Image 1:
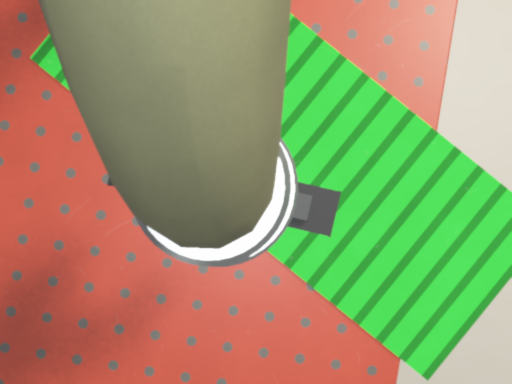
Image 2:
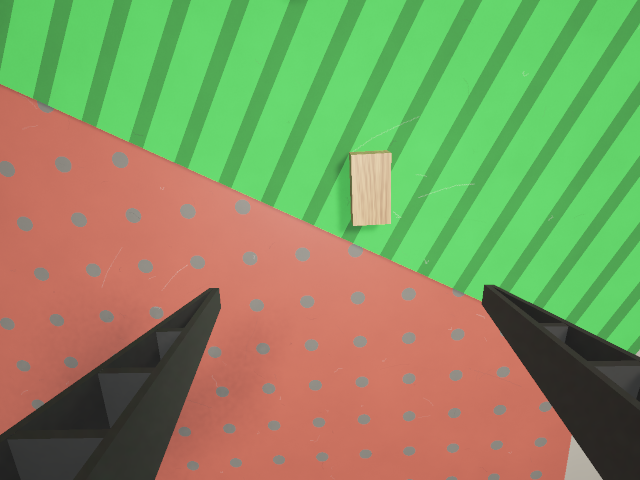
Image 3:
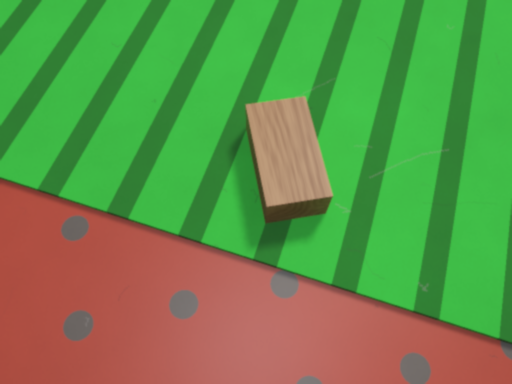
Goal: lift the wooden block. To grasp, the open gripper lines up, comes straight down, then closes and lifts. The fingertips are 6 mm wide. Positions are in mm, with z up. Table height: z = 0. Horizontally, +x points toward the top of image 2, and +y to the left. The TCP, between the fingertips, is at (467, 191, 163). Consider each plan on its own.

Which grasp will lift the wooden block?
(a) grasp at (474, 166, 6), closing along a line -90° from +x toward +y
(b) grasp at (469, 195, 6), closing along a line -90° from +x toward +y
(a)
